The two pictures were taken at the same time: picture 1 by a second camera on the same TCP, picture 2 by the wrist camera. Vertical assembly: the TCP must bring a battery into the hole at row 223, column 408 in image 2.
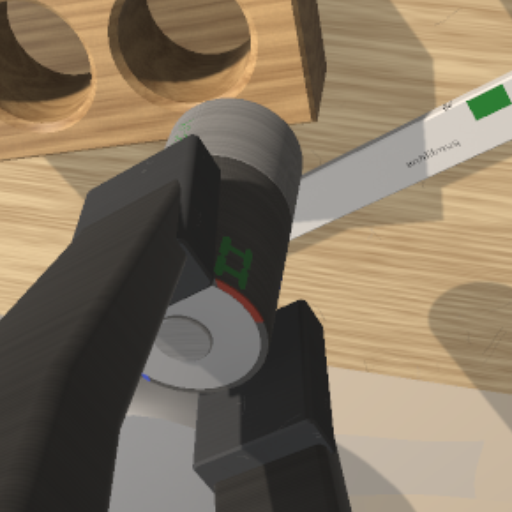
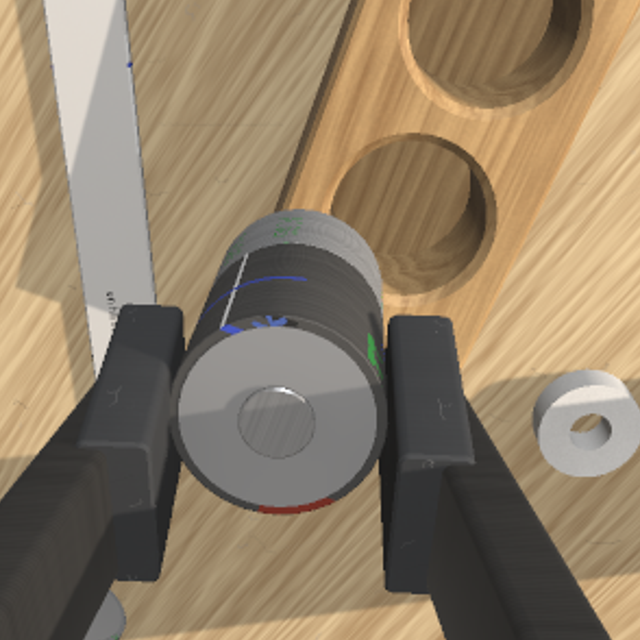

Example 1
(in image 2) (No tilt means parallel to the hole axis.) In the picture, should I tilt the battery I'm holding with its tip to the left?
Yes
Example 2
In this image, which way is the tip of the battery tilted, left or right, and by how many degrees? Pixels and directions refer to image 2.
Right, 2 degrees
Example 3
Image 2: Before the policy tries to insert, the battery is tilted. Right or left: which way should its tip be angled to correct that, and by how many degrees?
Left, 2 degrees
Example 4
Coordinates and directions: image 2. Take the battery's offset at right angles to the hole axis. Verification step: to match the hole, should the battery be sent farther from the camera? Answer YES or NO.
NO
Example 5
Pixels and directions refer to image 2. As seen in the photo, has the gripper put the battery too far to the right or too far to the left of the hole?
It has put it too far to the left.
